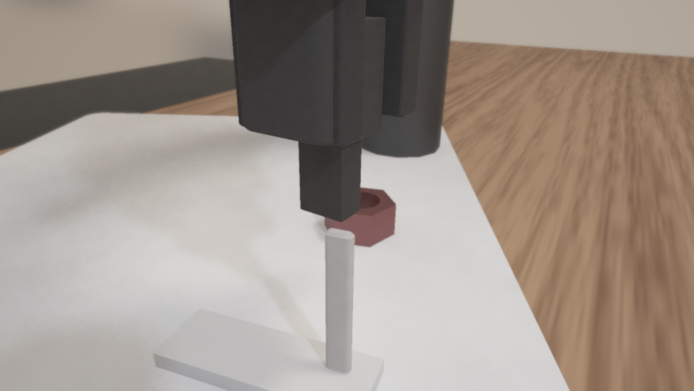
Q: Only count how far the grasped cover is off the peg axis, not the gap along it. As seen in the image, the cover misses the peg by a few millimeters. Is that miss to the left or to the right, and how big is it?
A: To the left, 2.6 mm
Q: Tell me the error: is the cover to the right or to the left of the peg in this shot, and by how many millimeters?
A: To the left, 2.6 millimeters
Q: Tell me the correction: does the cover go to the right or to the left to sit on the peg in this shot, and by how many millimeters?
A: To the right, 2.6 millimeters
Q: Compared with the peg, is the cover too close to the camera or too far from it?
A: Too close
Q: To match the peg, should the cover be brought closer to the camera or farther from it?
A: Farther
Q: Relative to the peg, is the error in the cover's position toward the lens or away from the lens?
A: Toward the lens
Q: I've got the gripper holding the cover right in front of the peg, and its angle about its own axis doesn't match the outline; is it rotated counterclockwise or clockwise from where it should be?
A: It's rotated 13° clockwise from where it should be.
